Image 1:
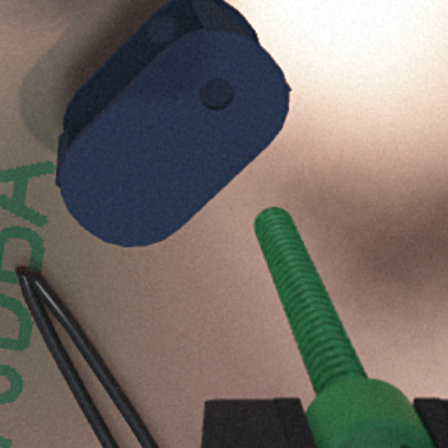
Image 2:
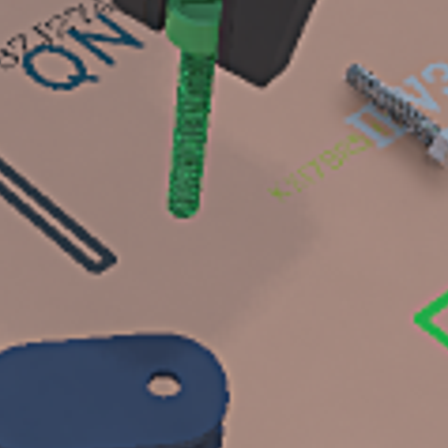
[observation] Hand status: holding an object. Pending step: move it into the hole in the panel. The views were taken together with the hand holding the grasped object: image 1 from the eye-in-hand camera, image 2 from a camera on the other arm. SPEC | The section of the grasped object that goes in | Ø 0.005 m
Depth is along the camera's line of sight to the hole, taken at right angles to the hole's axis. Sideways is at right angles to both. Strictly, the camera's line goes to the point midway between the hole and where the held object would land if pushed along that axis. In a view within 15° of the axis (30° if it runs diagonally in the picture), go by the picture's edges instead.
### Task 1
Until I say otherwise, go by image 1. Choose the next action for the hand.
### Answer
It's lined up and straight, so guide it straight in.
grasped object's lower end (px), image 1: (272, 223)
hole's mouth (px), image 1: (217, 94)
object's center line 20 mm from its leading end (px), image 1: (316, 327)
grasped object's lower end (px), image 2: (182, 208)
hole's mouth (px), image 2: (164, 383)
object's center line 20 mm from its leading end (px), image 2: (193, 106)
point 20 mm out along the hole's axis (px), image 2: (171, 307)
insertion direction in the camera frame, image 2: [-0.01, 0.56, 0.83]
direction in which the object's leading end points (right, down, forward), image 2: [-0.02, 0.56, 0.83]
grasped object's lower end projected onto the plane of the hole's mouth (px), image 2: (164, 384)
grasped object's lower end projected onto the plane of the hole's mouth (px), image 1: (218, 95)
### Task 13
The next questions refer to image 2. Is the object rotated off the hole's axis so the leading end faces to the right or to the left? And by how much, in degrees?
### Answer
0°
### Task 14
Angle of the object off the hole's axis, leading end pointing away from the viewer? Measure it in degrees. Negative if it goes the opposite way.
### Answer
0
